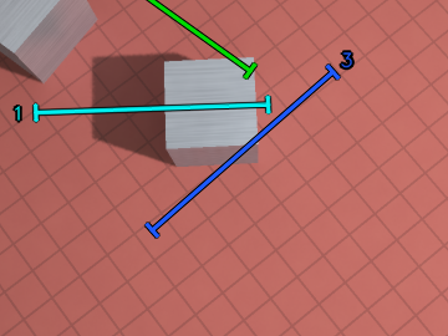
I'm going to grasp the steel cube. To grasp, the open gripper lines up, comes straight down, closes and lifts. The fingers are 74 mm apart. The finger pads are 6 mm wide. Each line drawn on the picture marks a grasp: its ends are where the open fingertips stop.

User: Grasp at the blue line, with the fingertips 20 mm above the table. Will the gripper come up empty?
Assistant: Yes.
